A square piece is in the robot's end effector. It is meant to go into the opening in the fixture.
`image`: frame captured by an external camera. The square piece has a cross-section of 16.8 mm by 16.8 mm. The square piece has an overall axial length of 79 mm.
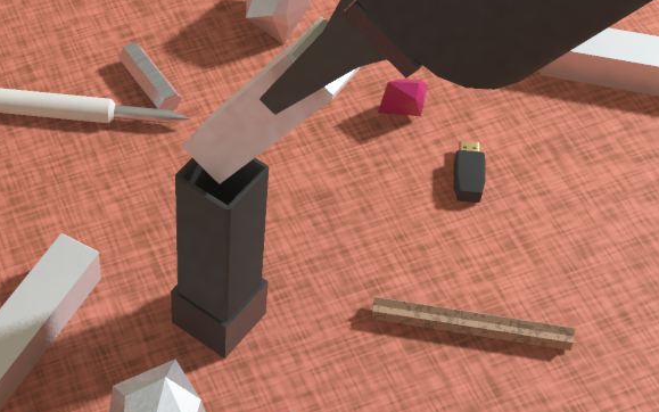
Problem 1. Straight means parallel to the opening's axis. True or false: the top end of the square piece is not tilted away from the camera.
True
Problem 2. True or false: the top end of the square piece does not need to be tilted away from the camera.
False
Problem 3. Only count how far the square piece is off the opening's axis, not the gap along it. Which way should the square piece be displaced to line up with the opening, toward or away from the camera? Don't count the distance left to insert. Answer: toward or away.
toward
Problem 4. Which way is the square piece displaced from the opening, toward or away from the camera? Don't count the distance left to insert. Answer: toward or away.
away
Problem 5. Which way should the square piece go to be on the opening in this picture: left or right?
right
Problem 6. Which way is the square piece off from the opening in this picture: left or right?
left
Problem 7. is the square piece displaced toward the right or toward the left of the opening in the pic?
toward the left
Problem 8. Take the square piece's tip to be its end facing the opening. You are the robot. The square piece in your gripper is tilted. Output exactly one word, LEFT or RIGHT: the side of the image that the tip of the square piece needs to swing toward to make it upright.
RIGHT
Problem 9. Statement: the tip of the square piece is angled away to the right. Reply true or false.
false
